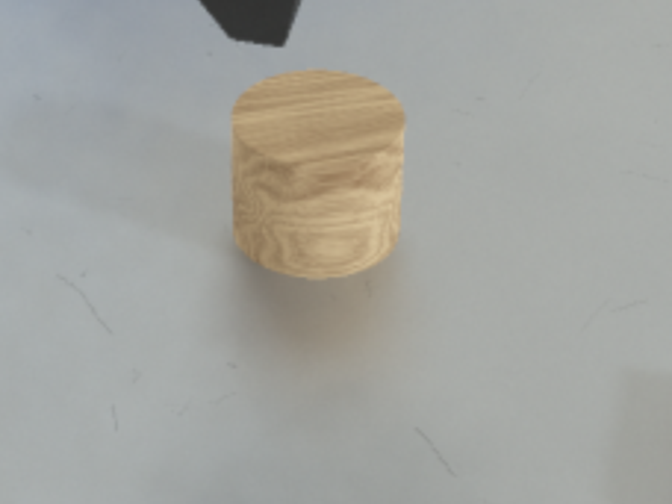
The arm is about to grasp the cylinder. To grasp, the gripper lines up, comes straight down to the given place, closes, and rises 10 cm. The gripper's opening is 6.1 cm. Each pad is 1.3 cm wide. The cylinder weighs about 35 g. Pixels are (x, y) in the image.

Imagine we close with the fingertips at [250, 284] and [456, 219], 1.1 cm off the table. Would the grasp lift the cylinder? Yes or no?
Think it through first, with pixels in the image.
Way in: clear.
The fingers overlap it by 2.5 cm from their tips.
They meet a corner or a slope.
That's too steep for friction to hold.
Answer: No
